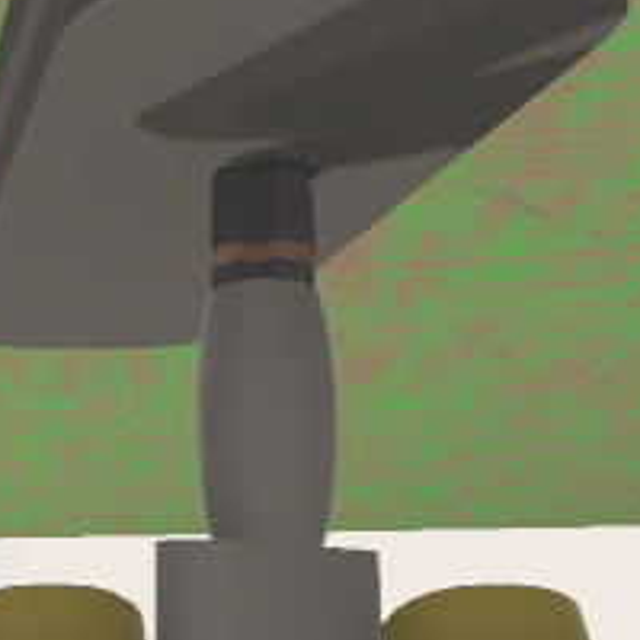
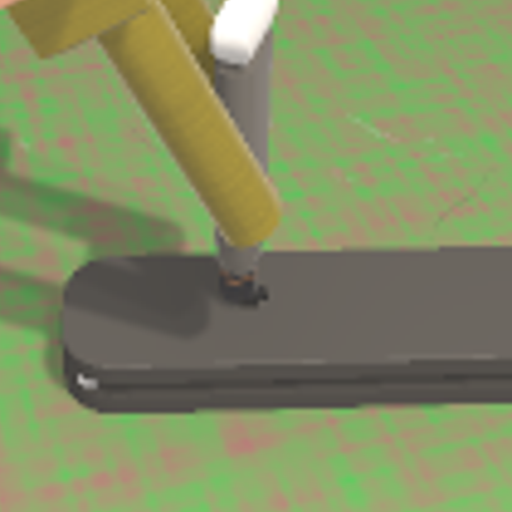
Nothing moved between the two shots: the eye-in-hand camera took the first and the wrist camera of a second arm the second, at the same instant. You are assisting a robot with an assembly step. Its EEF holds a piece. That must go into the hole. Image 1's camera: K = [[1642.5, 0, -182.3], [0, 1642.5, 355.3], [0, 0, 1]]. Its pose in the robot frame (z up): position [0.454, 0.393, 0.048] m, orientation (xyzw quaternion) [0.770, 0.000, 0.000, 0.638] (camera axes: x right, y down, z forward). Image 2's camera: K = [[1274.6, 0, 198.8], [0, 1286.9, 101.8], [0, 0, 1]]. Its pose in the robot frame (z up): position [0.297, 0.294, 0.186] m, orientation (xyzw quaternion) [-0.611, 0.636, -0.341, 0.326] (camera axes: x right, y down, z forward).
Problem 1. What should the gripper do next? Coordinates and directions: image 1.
Roll the piece 22° counterclockwise, as seen from its back end. Shift the piece 2.3 mm to the far side. Then slide it straight in.
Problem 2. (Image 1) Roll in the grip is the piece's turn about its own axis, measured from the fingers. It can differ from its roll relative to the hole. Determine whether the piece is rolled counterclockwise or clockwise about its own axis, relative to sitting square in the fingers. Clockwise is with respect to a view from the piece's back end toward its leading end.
clockwise
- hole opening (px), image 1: (268,173)
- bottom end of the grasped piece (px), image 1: (262,183)
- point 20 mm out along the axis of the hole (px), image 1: (282,441)
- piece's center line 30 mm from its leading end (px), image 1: (268,600)
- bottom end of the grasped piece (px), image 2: (237,292)
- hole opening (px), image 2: (247,293)
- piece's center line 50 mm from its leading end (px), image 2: (243,84)
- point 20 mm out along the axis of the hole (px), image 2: (249,214)
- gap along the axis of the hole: 1.4 mm
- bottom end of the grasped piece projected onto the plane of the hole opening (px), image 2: (237,297)
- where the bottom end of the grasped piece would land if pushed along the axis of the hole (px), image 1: (261,165)
